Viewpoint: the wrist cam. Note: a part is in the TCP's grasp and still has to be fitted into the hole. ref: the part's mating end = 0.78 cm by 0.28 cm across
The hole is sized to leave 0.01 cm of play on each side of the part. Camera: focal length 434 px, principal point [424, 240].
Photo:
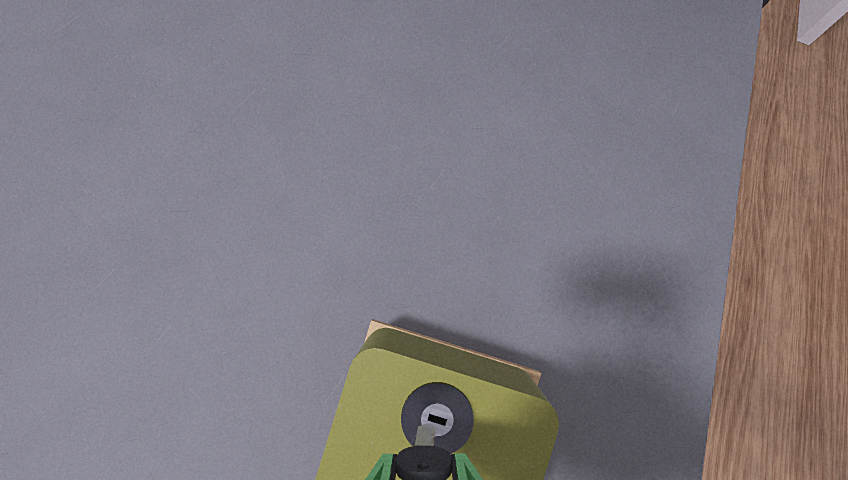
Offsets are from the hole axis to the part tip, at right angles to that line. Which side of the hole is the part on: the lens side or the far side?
the lens side
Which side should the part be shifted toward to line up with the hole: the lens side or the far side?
the far side
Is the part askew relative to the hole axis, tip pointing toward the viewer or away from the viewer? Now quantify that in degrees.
away, 1 degree
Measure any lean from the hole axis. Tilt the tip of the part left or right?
Left
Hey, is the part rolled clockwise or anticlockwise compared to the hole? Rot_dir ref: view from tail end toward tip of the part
anticlockwise
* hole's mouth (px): [437, 419]
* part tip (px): [428, 427]
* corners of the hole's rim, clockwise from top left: [429, 413], [447, 419], [445, 426], [427, 420]
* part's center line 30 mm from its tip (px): [423, 464]
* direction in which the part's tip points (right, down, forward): [0.06, 0.02, 1.00]
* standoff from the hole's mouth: 12 mm
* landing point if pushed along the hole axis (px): [428, 414]
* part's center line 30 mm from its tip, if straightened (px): [427, 466]
